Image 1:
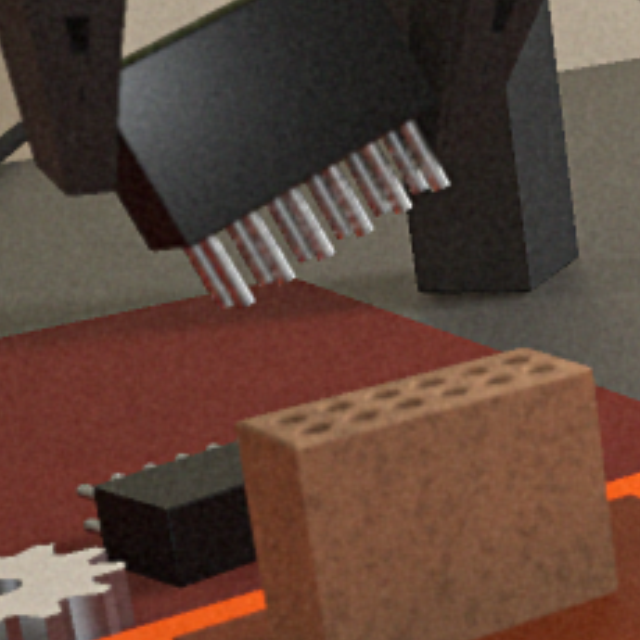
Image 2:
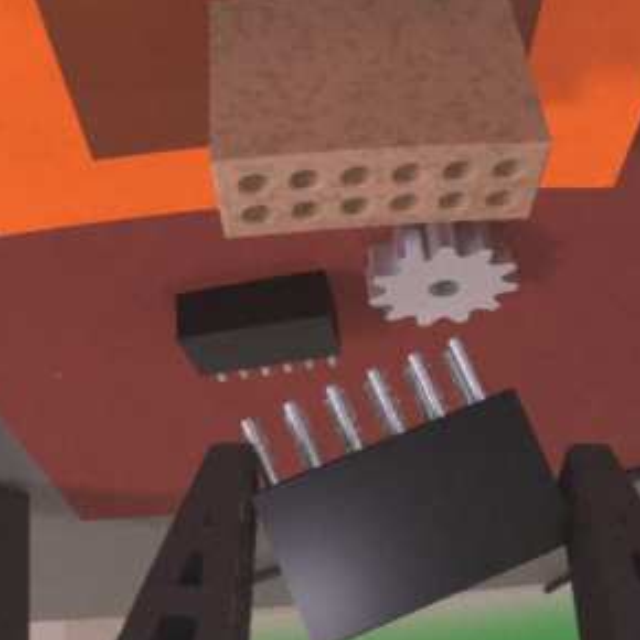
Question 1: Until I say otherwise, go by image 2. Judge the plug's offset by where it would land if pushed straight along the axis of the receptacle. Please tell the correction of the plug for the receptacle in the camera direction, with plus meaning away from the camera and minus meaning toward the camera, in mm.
-20.6 mm
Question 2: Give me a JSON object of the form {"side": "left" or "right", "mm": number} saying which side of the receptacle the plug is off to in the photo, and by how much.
{"side": "left", "mm": 5.7}
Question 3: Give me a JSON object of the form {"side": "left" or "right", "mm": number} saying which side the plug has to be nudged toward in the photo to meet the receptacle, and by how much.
{"side": "right", "mm": 5.7}
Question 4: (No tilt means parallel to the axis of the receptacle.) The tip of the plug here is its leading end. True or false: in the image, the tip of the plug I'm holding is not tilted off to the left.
False
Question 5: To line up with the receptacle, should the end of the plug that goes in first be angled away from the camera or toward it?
away
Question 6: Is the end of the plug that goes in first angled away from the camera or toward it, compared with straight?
toward
